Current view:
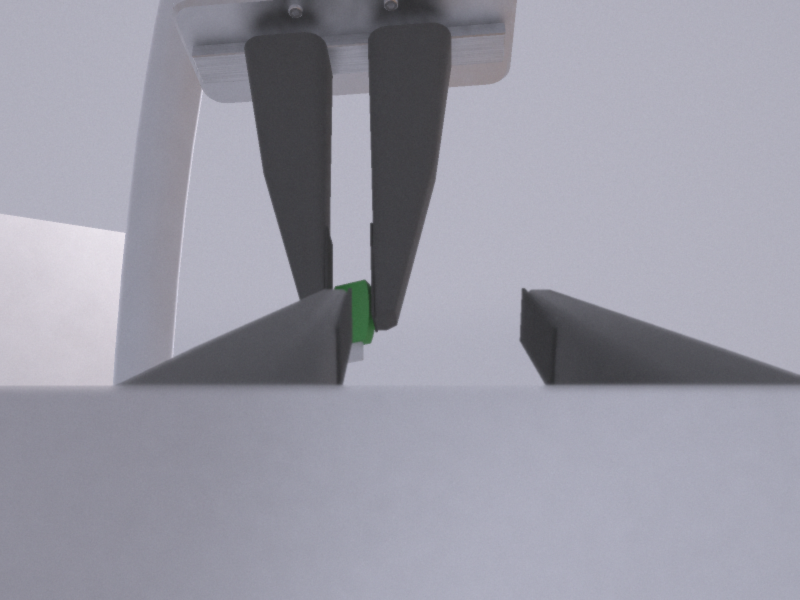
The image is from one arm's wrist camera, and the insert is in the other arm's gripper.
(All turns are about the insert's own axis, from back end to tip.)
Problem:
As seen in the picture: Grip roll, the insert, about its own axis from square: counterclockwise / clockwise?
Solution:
Counterclockwise

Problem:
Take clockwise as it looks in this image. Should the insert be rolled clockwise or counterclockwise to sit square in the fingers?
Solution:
Clockwise
